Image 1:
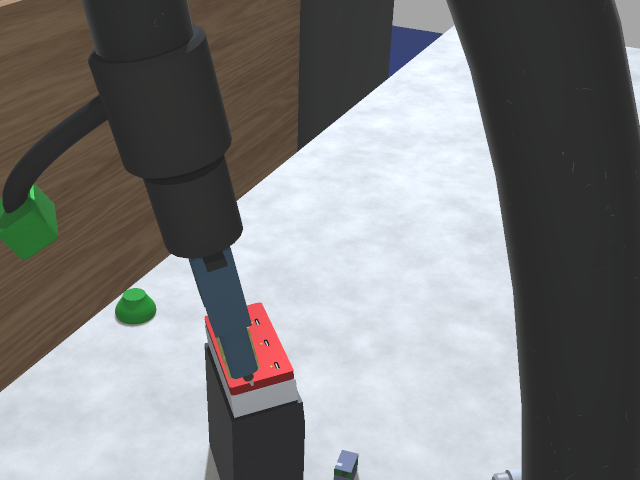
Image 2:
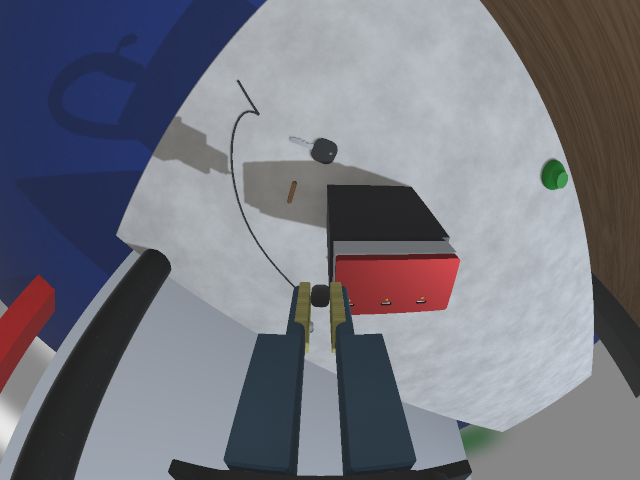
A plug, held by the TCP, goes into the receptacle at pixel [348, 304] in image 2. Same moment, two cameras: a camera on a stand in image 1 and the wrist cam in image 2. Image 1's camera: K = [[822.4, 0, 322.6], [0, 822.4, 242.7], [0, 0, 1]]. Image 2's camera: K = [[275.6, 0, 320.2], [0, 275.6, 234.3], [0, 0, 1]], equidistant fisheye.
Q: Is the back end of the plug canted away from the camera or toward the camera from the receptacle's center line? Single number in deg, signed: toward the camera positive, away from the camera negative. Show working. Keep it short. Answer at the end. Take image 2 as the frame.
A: Tip at (320, 286)
20 mm back along its center line: (320, 297)
If it were straight, that would be at (320, 304)
The difference has a component of 6.1 px toward the camera
At about 1.24 px/mm, that's 6.1 / 1.24 = 4.9 mm
Its back end leans asin(4.9 / 20) = 14° that way, so its tip points away from the camera
So: +14
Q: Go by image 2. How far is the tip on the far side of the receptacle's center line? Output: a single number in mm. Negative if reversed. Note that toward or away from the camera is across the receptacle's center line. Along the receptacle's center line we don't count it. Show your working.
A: Image 2: tip at (320, 286), receptacle at (348, 304)
Image 1: tip at (251, 382), receptacle at (276, 365)
Let g be the gap along the axis, d the offset away from image 2's camera, and s the offset to the right in image 2
s ≈ -19.2 mm
In image 2 it looks -15.3 mm out along the axis: 0.64 g + 0.77 d + 0.05 s = -15.3
In image 1 it looks -19.9 mm across the axis (right is positive): 0.96 d - 0.28 s = -19.9
Solving: g = 9.3 mm, d = -26.3 mm
So: -26.3
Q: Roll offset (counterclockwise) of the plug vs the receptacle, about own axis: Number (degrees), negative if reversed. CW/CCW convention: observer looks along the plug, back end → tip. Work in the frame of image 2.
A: 0
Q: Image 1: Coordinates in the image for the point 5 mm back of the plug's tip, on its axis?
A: (249, 377)
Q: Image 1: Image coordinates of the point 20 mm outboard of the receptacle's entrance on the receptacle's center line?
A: (274, 345)
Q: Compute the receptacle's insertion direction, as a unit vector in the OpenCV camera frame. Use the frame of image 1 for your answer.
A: [0.07, 0.84, 0.53]
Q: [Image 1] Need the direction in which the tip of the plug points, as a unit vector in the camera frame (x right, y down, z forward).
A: [0.29, 0.75, 0.59]
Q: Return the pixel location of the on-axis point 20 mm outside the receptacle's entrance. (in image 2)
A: (351, 322)
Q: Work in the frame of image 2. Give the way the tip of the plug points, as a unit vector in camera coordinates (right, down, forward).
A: [0.02, -0.18, 0.98]
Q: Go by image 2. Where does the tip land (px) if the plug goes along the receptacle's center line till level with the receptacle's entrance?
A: (320, 278)
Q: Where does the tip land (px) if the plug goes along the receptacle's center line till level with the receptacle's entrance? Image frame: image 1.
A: (253, 391)
